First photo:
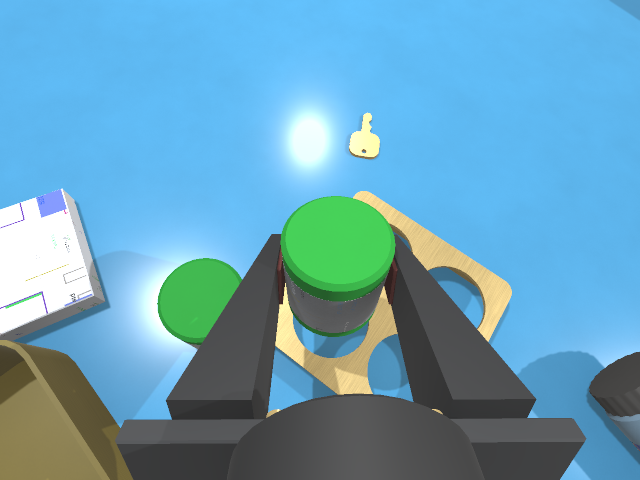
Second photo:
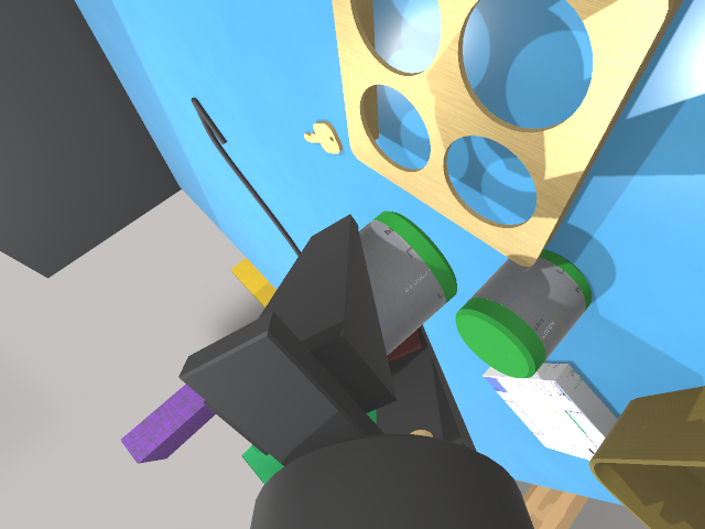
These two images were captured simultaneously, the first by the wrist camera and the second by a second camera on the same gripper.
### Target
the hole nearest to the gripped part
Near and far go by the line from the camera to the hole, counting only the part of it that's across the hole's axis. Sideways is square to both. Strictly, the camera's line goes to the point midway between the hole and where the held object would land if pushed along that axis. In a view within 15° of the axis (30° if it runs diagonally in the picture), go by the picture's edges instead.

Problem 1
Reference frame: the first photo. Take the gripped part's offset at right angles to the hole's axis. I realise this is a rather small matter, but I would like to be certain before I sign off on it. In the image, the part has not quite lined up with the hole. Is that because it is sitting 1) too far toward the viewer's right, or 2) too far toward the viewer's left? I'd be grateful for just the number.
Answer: 2

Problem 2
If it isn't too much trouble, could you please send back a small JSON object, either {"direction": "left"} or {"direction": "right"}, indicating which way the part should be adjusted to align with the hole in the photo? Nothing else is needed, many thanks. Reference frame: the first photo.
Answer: {"direction": "right"}

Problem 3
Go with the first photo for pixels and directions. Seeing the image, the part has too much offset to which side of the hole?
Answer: The left

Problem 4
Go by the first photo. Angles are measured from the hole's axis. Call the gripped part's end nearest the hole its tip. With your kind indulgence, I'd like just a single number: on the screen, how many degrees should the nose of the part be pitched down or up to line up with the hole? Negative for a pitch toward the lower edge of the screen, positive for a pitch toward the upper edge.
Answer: +11°

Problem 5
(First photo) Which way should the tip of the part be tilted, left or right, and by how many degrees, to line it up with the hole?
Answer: Left, 4 degrees

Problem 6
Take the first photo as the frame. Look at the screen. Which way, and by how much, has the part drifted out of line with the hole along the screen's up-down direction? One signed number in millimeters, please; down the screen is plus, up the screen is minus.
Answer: -2.9 mm

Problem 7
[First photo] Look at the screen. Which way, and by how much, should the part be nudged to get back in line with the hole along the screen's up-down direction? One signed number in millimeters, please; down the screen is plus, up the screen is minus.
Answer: +2.9 mm
